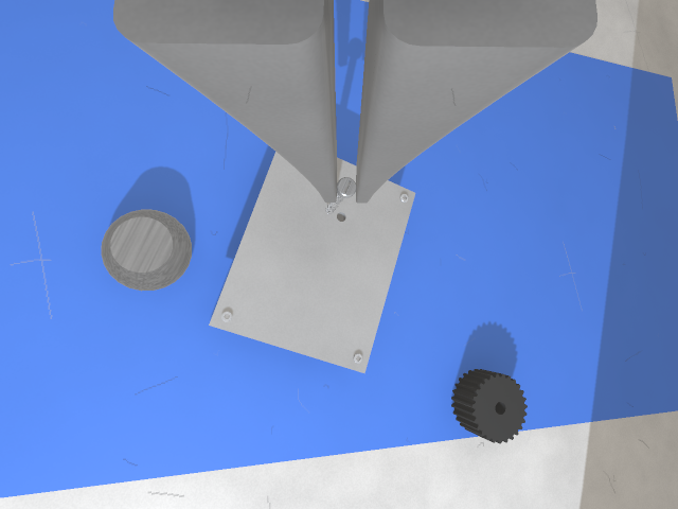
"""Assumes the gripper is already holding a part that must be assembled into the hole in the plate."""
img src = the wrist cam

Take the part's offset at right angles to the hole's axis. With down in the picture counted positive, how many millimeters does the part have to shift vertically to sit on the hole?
2.0 mm
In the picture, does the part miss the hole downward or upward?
It misses upward in the picture.
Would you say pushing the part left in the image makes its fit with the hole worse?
Yes
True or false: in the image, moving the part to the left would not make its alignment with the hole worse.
False
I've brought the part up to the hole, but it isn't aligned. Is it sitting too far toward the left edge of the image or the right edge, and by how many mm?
The left edge, 6.7 mm
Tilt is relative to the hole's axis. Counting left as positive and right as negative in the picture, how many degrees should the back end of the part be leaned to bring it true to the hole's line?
-4°
